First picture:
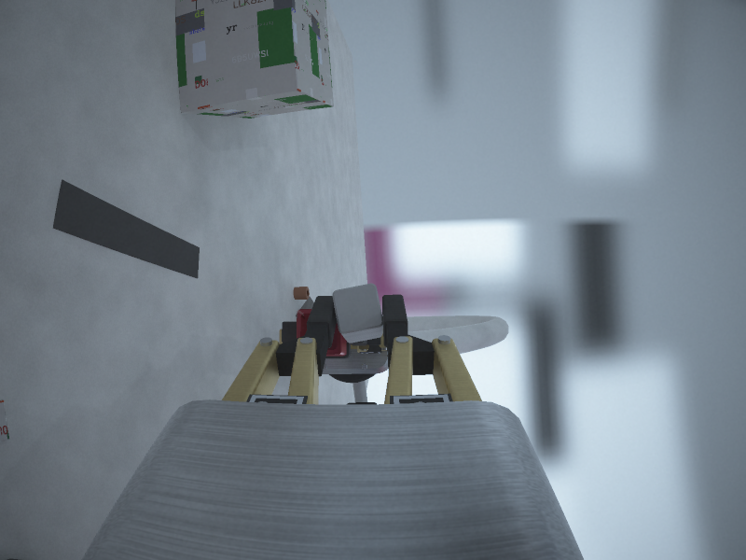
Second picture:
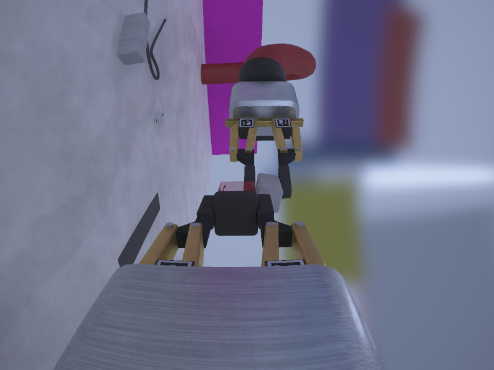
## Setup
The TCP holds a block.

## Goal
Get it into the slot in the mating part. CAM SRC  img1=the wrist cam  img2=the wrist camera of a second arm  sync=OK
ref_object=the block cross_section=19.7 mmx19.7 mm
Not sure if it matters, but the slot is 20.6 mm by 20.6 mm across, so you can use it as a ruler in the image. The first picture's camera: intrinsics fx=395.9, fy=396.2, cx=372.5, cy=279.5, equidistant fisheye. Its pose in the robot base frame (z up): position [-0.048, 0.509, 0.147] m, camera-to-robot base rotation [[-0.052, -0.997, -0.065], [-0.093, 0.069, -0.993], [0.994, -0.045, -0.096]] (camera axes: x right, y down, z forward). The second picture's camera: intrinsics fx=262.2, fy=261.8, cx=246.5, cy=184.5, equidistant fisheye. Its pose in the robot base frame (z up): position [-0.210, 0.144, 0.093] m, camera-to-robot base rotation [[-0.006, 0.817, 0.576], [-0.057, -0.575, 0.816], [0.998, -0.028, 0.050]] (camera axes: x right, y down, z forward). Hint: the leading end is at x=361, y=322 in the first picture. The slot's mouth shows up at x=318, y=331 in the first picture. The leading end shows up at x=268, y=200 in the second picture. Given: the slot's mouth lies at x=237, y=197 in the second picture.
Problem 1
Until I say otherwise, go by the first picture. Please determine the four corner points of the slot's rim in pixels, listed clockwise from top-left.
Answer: x=300, y=313, x=337, y=312, x=337, y=350, x=300, y=350
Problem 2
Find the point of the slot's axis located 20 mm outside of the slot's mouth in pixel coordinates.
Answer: x=311, y=327
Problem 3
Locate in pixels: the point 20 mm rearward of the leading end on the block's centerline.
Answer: x=360, y=316
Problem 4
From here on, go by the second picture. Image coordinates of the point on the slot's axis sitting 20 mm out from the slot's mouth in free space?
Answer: x=238, y=188
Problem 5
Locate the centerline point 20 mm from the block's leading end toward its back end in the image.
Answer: x=267, y=191
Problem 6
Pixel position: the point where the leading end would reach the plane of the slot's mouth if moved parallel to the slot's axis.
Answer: x=269, y=201
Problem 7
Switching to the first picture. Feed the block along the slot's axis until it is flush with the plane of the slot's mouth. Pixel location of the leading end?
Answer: x=362, y=323
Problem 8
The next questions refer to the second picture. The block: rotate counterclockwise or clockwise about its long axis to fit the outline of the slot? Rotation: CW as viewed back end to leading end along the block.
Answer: clockwise
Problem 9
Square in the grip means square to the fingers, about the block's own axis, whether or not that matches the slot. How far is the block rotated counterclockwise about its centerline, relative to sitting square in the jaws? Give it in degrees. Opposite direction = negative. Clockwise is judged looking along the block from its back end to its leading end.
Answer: 10
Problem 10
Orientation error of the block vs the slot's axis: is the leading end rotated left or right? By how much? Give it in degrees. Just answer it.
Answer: 2° left
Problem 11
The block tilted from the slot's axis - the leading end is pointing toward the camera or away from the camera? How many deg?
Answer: 2° toward
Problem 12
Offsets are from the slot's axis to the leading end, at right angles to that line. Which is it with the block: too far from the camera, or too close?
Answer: Too far from the camera, 5.3 mm.
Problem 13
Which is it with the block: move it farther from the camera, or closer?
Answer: Move it closer to the camera, 5.3 mm.
